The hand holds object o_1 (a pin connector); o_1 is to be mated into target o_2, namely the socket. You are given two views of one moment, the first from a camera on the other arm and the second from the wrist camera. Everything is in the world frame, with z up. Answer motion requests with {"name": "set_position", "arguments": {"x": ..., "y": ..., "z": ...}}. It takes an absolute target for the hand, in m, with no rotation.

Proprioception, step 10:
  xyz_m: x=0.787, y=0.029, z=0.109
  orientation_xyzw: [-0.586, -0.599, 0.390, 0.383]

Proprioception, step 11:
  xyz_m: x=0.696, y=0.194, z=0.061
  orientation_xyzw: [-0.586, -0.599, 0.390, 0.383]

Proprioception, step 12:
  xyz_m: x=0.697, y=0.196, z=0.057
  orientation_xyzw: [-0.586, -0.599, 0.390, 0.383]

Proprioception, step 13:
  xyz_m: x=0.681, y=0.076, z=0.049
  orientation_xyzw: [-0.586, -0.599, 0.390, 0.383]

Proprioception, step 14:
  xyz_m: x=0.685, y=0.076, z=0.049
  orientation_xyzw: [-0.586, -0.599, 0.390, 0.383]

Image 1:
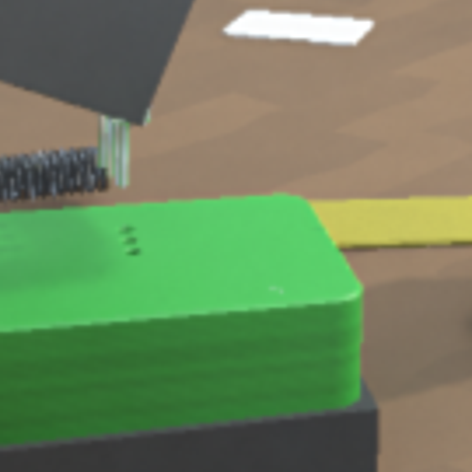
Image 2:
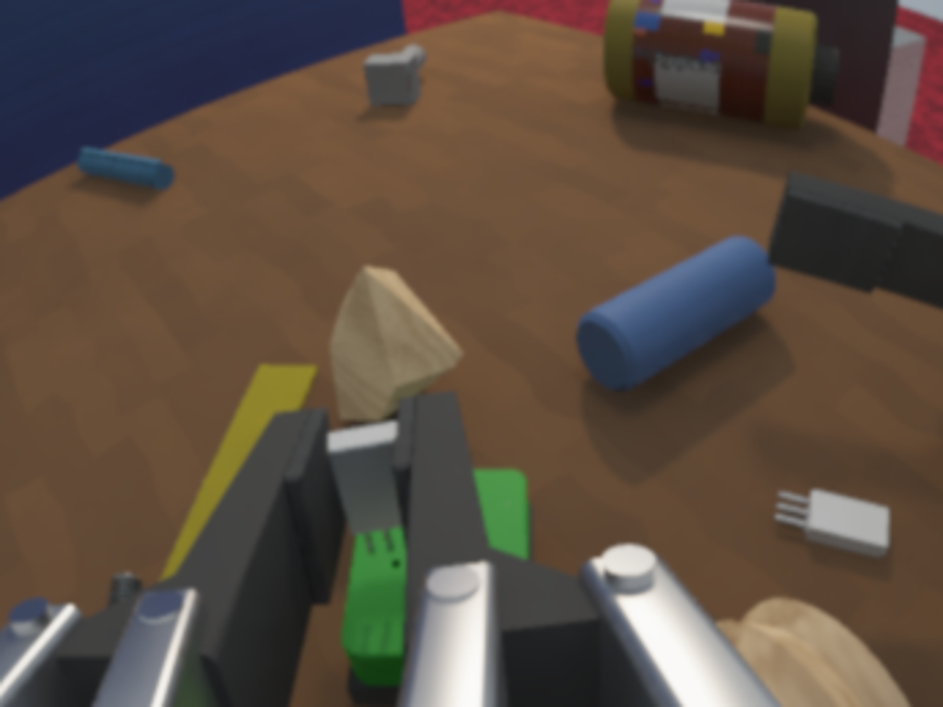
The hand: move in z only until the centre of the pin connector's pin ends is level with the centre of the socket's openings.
{"name": "set_position", "arguments": {"x": 0.685, "y": 0.076, "z": 0.042}}
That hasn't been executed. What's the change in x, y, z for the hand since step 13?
x=0.004, y=0.000, z=0.000
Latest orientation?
[-0.586, -0.599, 0.390, 0.383]
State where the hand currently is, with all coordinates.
x=0.685, y=0.076, z=0.049
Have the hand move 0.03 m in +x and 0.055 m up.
{"name": "set_position", "arguments": {"x": 0.715, "y": 0.076, "z": 0.104}}
